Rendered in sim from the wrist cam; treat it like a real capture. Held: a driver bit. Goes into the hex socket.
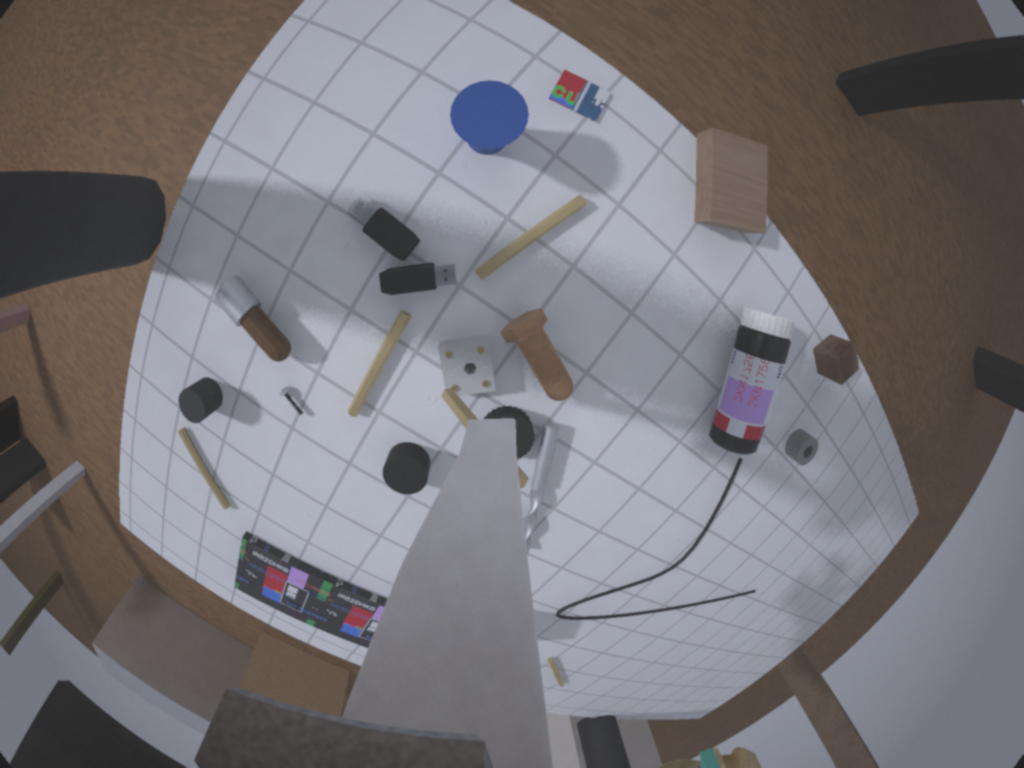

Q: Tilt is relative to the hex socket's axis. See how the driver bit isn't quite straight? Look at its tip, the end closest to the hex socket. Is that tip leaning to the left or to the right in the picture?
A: Left
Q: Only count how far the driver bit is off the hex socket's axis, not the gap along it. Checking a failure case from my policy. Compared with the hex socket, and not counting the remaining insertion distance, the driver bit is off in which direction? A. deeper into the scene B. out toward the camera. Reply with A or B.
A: A
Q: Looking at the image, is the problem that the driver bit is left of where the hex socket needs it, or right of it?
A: It's left of it.
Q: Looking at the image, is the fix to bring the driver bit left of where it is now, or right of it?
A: The fix is to bring it right.
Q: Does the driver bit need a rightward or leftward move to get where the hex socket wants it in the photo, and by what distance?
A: Rightward, 10.3 mm
